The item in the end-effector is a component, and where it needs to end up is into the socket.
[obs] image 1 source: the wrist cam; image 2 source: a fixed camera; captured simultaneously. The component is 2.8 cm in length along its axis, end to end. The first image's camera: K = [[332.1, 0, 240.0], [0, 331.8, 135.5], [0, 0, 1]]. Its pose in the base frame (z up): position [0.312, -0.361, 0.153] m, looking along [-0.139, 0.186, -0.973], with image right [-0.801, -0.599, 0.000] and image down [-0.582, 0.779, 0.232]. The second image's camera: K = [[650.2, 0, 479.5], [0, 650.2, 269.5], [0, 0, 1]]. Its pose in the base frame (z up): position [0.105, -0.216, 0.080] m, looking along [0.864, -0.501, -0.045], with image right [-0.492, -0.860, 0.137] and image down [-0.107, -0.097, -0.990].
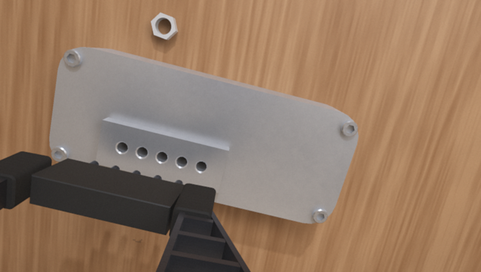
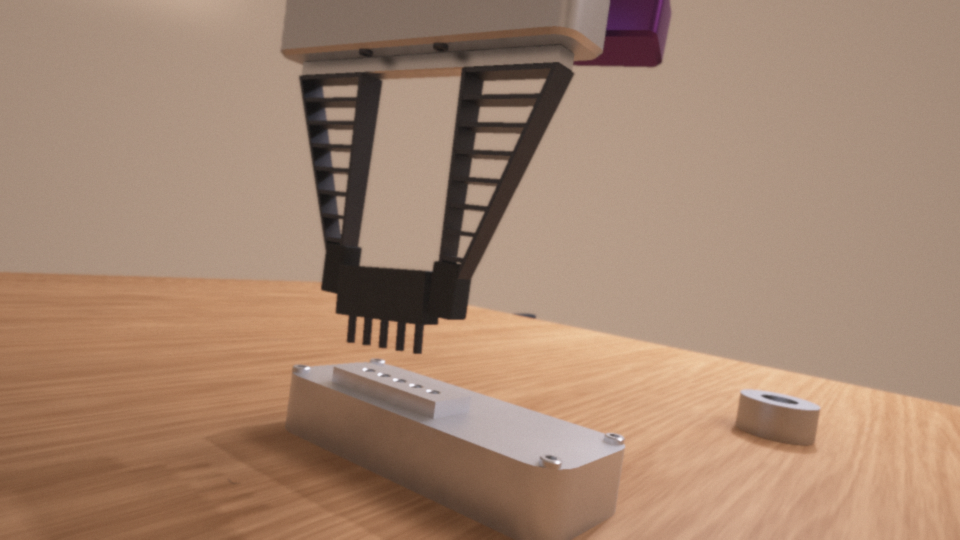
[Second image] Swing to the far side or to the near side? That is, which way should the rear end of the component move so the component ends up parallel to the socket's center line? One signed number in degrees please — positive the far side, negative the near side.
-4
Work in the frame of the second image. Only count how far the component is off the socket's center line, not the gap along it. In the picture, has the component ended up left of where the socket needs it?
Yes
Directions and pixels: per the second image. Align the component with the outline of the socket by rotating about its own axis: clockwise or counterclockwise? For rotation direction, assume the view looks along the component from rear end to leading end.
Clockwise
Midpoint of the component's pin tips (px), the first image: [136, 174]
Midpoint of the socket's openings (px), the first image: [161, 157]
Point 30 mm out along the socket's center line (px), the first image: [139, 186]
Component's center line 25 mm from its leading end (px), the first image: [103, 201]
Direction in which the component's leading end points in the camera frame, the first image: [0.08, -0.20, 0.98]
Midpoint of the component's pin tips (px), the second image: [382, 347]
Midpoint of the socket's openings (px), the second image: [400, 380]
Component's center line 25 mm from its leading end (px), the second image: [388, 277]
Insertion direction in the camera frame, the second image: [-0.14, 0.99, 0.04]
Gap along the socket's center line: 11 mm
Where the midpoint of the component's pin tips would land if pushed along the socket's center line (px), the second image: [378, 377]
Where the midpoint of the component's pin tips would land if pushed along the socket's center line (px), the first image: [144, 164]
